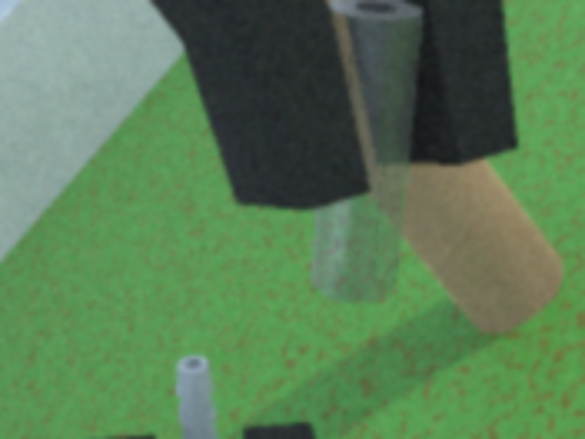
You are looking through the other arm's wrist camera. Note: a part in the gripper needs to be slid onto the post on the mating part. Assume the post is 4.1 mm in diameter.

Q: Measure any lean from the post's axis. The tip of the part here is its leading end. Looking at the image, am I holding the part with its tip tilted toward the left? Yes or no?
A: Yes
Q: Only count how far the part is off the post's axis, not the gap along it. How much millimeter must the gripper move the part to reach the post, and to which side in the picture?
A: 18 mm to the left
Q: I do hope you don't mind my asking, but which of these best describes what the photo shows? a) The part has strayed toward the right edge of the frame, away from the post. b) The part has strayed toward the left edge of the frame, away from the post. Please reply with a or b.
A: a
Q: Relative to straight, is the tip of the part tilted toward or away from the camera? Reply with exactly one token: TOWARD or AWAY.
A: TOWARD
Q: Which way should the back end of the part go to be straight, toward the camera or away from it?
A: Toward the camera, by 2°.
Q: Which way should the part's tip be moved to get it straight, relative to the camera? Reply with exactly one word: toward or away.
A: away
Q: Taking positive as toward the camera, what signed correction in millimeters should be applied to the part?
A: +12 mm
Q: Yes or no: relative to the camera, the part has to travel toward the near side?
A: Yes
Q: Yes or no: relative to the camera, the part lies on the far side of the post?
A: Yes
